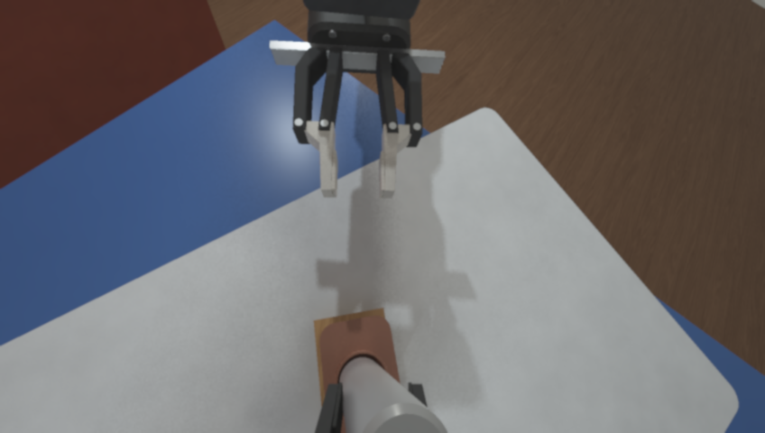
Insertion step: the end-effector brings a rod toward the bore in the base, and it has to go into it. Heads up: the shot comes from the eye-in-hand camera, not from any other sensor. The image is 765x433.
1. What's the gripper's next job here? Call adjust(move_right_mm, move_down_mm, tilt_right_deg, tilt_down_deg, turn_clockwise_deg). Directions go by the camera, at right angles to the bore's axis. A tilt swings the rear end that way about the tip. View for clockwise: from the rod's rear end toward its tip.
adjust(2.0, 1.9, 0, 0, 0)
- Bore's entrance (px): (362, 380)
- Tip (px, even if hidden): (361, 381)
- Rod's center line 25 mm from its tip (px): (366, 390)
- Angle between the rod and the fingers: 42°
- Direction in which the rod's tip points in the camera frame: [-0.17, 0.35, 0.92]
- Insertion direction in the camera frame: [-0.17, 0.35, 0.92]
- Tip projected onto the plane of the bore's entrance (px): (359, 377)
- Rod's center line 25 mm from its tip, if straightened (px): (366, 390)
